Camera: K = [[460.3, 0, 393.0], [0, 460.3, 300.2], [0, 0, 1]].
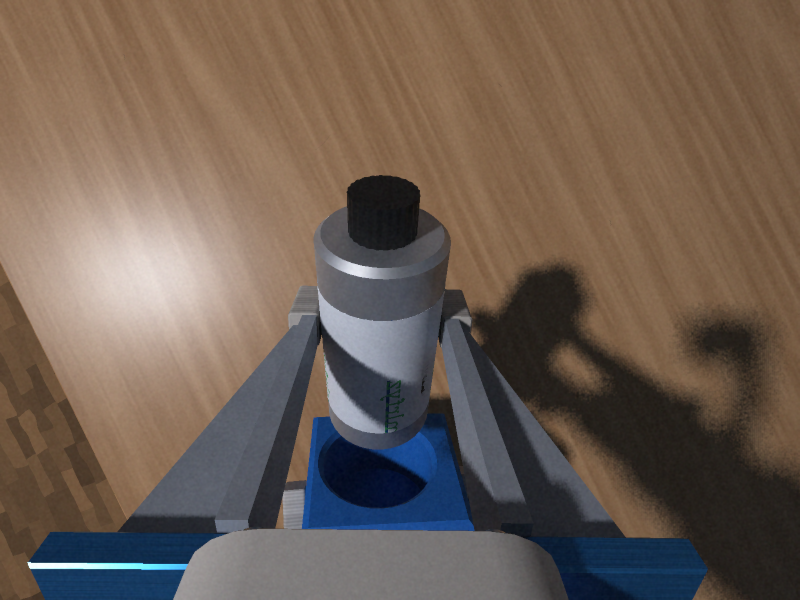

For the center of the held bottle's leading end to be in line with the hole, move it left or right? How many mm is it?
right, 0.3 mm
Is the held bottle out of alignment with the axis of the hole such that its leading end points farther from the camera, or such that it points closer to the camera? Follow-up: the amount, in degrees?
farther, 15°
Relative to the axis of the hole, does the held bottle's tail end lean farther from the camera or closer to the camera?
closer
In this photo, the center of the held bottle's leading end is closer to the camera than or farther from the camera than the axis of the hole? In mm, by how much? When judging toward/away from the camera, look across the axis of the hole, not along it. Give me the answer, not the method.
farther, 2.6 mm
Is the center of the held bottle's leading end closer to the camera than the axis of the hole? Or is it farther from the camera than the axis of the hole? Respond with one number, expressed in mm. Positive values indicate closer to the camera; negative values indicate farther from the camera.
-2.6
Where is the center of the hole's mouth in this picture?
(377, 458)
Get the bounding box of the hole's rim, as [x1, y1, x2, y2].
[323, 422, 432, 503]
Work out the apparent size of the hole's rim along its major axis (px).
109 px
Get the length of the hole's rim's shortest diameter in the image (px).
81 px
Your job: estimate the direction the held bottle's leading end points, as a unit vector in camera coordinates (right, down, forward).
[-0.04, 0.76, 0.65]
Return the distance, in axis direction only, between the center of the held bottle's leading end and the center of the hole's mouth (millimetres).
23.6 mm
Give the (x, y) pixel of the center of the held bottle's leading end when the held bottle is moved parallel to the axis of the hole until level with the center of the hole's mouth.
(377, 453)
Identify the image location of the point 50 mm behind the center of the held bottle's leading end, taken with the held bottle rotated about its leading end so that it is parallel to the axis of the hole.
(381, 293)
